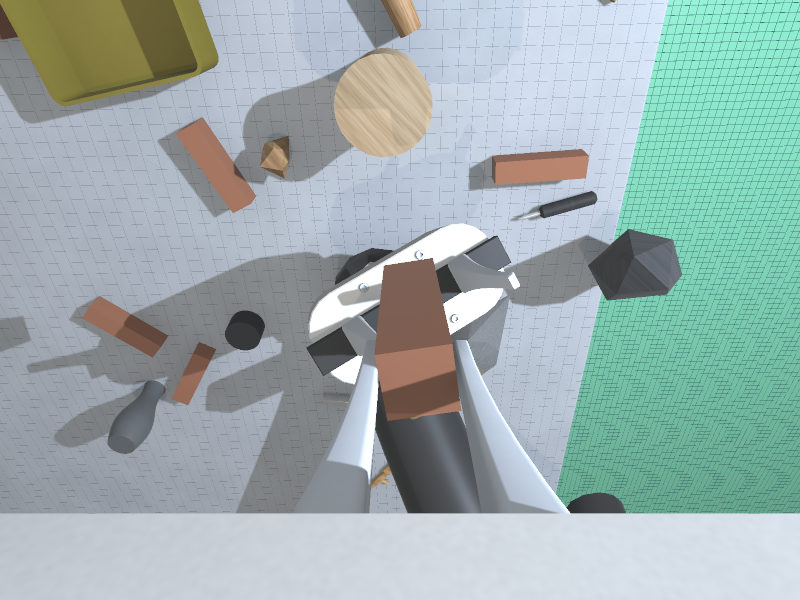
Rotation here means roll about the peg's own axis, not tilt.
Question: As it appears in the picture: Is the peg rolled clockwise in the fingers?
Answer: no
